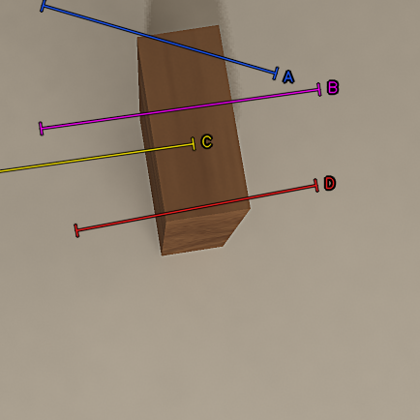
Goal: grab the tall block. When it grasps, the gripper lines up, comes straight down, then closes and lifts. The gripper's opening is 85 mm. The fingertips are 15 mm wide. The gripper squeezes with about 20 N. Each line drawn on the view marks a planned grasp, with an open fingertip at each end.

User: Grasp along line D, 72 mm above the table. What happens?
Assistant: It's held firmly, and lifts cleanly.
